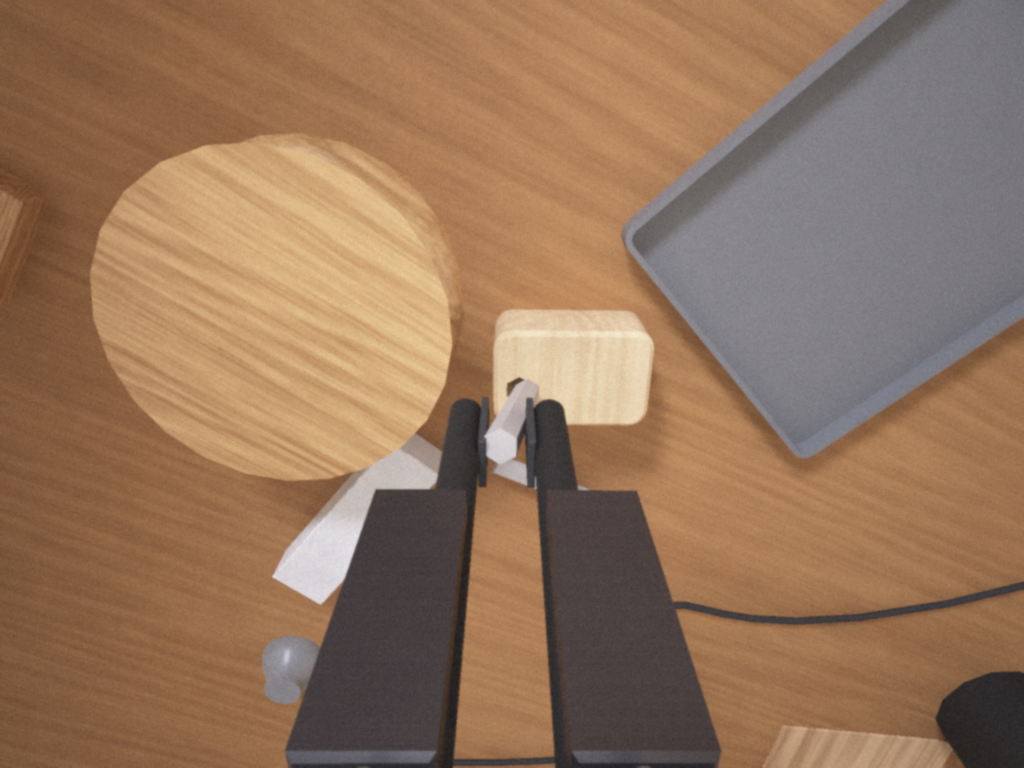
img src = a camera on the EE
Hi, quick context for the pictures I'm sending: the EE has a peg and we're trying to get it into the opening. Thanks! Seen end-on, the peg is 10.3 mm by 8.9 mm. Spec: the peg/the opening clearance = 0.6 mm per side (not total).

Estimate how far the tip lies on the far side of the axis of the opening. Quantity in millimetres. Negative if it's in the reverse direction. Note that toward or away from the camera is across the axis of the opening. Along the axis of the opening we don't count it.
-2.6

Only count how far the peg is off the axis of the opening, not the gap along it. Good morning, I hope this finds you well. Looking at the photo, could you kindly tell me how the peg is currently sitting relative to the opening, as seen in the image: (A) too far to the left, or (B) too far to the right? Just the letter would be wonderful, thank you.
B

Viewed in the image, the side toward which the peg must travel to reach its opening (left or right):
Left

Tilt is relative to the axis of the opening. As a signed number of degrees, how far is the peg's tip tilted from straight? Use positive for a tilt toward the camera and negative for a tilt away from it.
-14°

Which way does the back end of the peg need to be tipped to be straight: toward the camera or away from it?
The back end needs to be tipped away from the camera.

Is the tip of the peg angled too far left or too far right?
Too far right

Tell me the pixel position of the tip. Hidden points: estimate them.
(527, 391)

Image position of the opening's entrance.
(519, 389)

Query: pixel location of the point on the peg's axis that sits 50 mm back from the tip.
(511, 423)

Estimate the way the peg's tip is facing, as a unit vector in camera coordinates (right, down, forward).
[0.12, -0.20, 0.97]

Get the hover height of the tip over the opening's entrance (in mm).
7.2 mm

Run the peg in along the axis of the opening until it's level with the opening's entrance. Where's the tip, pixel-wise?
(527, 383)

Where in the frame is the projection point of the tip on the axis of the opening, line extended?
(519, 397)
